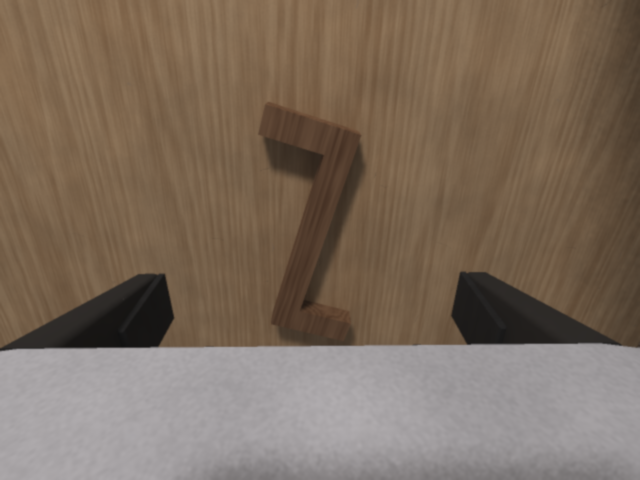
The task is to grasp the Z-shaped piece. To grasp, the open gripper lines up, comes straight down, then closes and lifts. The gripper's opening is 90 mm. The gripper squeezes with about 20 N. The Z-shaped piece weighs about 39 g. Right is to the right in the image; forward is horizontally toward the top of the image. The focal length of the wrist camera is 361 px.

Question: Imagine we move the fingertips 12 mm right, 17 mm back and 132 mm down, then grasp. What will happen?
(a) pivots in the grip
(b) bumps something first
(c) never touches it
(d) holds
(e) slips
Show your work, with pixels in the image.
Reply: Open fingertips: (263, 202) and (398, 202)
Their height above the table: 8 mm
Way in: clear.
The fingers overlap it by 8 mm from their tips.
Width at the pads: 24 mm
Once gripped, the pads press on it head-on.
Weight: about 39 g
Center of mass: (310, 236), 26 mm horizontally from the middle of where it's gripped
The pads can hold that.
Answer: d

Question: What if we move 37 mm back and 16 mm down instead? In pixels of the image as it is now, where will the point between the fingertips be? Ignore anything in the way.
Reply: (314, 347)

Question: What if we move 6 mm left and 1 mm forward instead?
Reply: (294, 292)

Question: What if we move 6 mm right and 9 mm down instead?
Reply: (331, 278)

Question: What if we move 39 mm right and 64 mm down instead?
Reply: (395, 217)
